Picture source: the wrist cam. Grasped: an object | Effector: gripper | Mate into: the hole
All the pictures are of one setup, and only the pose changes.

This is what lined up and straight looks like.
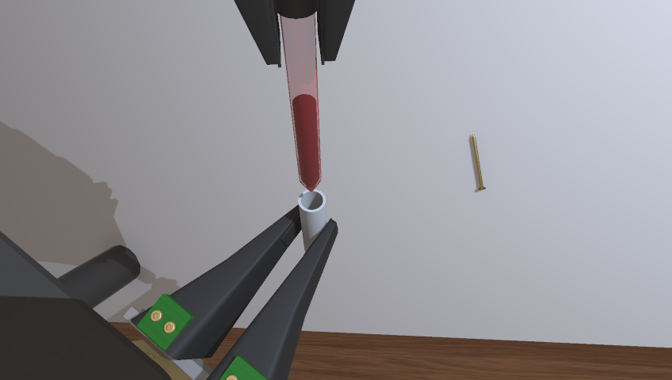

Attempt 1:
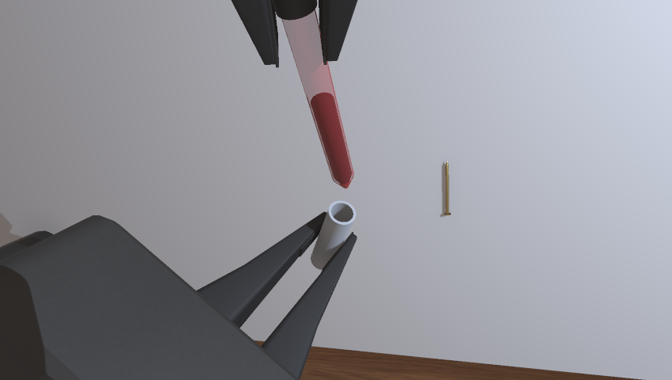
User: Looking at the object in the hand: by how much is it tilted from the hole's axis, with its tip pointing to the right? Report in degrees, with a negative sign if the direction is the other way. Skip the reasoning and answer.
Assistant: 20.5

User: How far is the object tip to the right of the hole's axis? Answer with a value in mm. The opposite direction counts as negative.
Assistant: -3.0

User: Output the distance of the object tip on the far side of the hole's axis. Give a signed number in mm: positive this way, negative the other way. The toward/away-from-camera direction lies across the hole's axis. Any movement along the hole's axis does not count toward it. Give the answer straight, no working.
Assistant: 6.6

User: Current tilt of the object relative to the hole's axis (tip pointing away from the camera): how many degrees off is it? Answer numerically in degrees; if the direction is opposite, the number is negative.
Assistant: 9.5
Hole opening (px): (342, 212)
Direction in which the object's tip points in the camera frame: [0.17, 0.55, 0.81]
